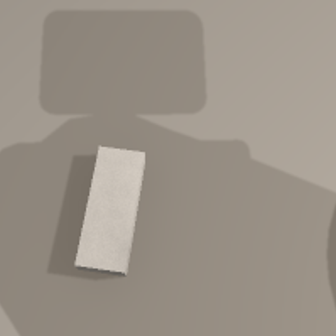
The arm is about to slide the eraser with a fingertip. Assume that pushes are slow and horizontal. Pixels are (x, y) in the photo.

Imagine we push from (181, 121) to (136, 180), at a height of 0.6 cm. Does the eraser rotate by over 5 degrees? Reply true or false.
true
